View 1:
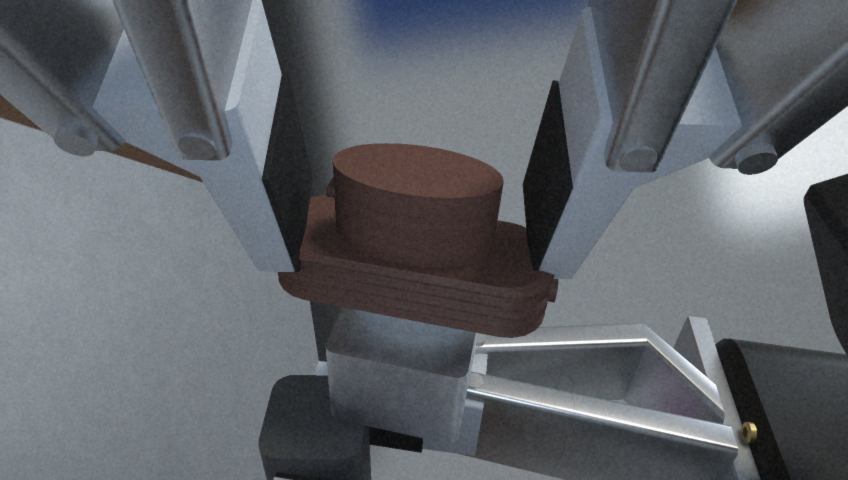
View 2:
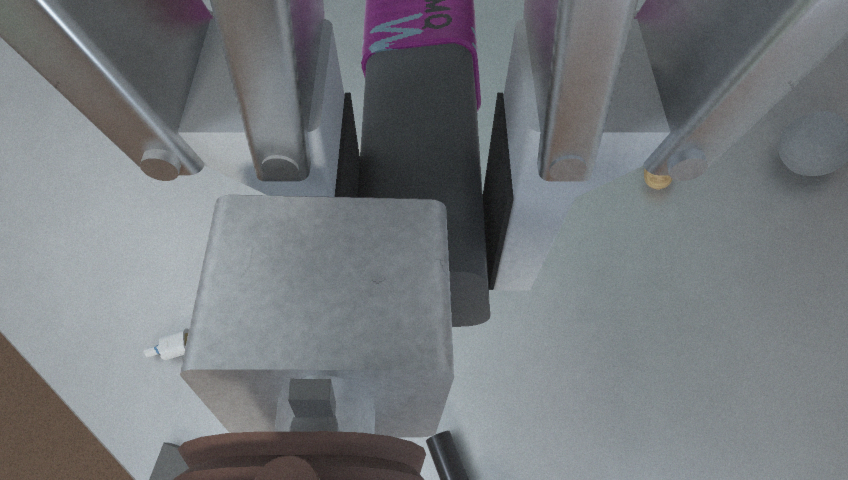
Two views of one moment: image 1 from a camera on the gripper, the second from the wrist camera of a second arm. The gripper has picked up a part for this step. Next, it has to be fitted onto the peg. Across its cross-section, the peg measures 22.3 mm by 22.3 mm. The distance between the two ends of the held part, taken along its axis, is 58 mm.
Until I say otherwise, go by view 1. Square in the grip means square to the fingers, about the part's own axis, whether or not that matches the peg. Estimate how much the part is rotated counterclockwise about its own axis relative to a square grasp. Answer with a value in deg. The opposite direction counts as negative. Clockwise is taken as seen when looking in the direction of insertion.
-12

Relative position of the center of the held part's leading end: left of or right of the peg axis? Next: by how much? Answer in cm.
2.15 cm right

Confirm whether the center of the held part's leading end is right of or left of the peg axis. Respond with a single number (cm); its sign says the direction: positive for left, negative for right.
-2.15

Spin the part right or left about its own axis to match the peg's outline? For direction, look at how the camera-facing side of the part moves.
Right

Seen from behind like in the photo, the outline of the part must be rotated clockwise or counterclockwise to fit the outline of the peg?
counterclockwise

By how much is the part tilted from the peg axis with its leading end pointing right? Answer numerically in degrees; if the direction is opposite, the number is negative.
-1

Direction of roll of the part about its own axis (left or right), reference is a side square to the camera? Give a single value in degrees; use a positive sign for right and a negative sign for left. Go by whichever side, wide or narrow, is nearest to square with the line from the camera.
-11

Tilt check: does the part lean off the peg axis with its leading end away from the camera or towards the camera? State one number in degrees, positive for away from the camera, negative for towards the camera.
1

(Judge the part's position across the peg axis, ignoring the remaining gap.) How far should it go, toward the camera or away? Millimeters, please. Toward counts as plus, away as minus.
+6.9 mm

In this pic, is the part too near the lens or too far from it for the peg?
Too far

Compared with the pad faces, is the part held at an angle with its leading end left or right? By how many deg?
1° left
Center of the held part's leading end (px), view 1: (407, 380)
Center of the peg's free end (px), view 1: (315, 414)
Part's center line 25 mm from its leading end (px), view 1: (410, 304)
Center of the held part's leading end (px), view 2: (338, 254)
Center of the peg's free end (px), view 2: (424, 304)
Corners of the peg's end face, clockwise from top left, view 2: (345, 279), (485, 270), (491, 325), (374, 331)
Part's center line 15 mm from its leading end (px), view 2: (331, 353)
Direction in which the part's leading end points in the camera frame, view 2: [-0.02, -0.85, 0.53]
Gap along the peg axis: 0.07 cm
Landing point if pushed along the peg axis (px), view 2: (338, 250)
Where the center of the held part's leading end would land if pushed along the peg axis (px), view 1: (406, 382)

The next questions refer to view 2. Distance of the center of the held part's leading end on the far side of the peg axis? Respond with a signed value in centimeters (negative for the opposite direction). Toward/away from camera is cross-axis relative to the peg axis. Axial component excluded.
-1.78

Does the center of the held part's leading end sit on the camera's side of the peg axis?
Yes
